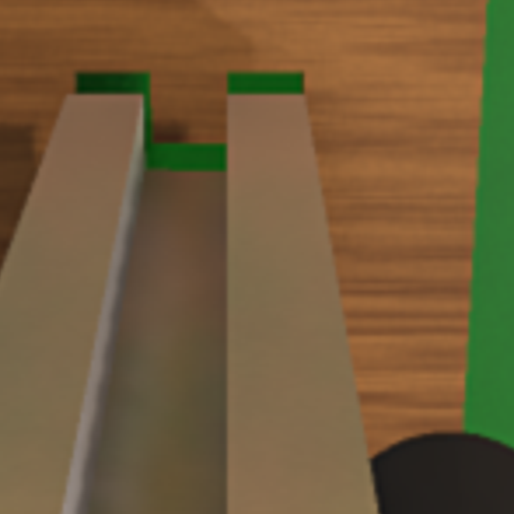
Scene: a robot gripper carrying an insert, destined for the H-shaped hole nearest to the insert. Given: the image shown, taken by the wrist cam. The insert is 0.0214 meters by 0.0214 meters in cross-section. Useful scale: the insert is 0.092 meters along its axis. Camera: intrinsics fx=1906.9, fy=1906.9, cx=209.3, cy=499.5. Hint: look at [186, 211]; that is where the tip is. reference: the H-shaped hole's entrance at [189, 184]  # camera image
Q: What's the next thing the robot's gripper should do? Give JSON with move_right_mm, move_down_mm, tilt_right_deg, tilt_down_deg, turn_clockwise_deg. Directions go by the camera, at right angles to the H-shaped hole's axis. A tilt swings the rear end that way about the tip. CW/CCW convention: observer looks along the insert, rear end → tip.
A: {"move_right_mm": 0.1, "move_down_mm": 0.1, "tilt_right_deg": 0, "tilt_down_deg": 0, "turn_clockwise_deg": 0}
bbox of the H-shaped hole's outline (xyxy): [74, 71, 303, 292]
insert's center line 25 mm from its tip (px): [179, 293]
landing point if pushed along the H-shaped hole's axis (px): [187, 183]
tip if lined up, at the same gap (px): [187, 211]
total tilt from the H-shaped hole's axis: 0 degrees
